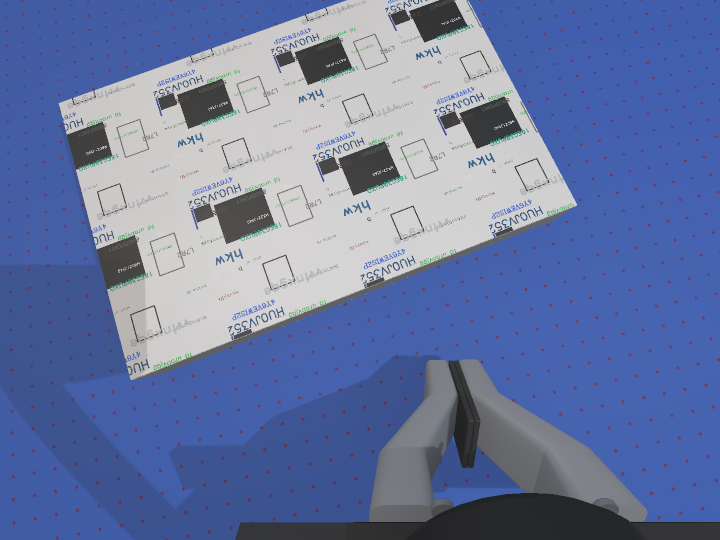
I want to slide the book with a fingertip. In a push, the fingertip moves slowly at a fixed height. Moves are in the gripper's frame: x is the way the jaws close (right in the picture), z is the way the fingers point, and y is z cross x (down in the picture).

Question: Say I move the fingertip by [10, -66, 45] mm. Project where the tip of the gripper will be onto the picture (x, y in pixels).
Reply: [462, 190]

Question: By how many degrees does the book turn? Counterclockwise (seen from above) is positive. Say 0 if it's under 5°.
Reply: 18

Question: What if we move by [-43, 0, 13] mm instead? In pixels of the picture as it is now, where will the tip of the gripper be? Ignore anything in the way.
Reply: [343, 361]
